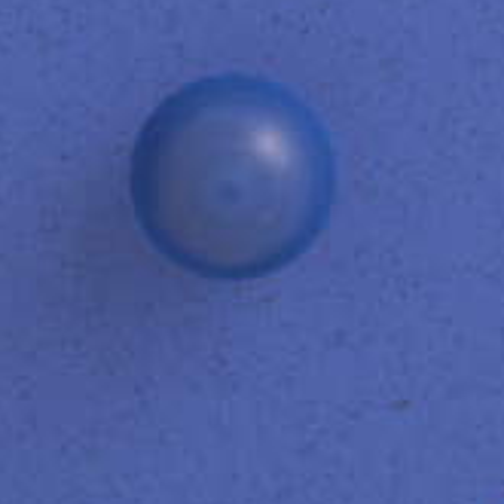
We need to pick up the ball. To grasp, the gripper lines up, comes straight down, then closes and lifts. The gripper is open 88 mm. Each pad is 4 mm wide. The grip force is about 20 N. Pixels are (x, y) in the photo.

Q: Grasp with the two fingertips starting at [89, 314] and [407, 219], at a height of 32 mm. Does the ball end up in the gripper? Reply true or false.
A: false
